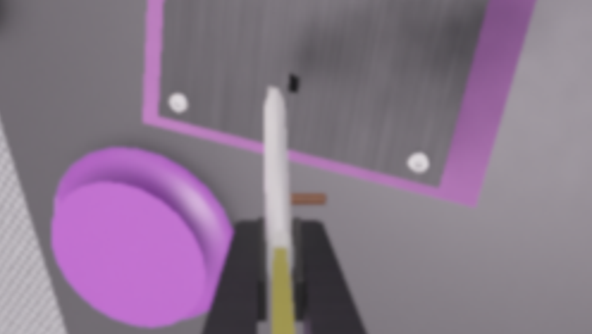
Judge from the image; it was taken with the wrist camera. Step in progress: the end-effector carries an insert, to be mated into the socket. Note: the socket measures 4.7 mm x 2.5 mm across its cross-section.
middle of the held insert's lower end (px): (274, 95)
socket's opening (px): (293, 83)
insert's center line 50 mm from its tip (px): (279, 259)
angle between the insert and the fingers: 0 degrees
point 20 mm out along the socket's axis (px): (265, 120)
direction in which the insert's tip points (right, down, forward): [0.00, -0.57, 0.82]
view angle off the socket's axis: 27 degrees
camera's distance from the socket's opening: 17.4 cm
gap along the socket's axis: 1.5 cm
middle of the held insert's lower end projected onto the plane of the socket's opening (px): (294, 70)
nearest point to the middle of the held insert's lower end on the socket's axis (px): (273, 109)
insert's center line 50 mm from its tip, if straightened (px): (171, 221)

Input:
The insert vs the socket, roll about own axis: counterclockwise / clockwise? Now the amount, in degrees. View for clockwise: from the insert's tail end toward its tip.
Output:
Unclear from this view: somewhere between 6 degrees clockwise and 26 degrees counterclockwise. I'd look again from closer, or from another side.

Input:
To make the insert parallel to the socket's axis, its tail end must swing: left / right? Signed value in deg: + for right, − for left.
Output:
-18

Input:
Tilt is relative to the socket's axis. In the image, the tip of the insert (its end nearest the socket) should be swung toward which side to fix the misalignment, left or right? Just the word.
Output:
right

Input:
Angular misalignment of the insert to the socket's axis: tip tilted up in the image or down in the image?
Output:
up

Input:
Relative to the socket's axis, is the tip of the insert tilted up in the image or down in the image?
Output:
up

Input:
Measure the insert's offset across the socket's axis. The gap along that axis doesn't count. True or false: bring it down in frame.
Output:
True

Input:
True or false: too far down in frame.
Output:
False
